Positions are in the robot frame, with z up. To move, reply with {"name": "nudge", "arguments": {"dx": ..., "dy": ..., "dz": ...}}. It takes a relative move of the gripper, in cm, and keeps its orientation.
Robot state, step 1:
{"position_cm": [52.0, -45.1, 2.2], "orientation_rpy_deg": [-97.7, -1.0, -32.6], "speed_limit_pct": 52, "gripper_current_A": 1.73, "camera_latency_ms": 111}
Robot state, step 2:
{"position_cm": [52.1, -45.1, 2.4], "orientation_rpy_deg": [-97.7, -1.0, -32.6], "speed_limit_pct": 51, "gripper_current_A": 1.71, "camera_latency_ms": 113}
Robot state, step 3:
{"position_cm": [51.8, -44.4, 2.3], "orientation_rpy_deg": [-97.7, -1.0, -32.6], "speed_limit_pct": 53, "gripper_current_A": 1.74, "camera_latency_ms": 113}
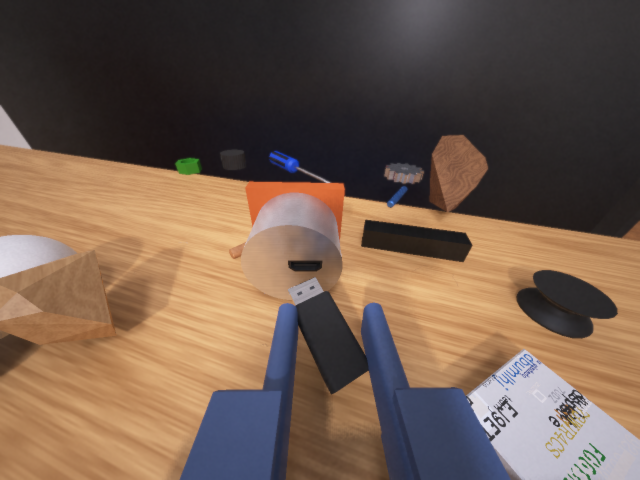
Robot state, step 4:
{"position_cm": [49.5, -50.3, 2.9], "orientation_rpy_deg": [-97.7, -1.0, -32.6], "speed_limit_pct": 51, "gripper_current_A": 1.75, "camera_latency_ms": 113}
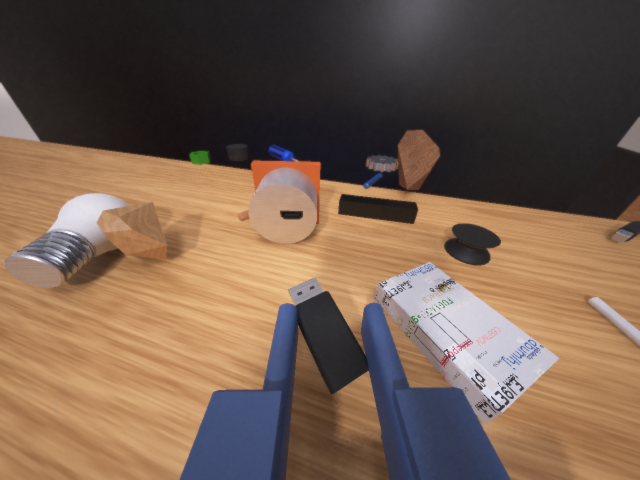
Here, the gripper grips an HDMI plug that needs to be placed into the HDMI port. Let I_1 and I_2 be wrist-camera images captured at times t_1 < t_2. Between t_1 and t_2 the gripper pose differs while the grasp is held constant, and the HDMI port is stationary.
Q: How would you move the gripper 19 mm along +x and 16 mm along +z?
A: {"name": "nudge", "arguments": {"dx": 1.9, "dy": 0.0, "dz": 1.6}}
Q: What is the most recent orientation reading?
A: [-97.7, -1.0, -32.6]
